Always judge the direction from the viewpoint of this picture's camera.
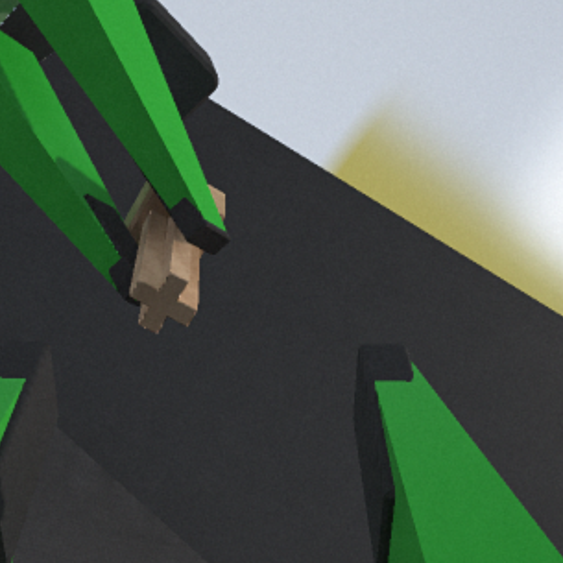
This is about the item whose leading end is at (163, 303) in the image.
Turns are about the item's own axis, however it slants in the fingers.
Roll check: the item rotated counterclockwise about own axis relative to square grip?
yes
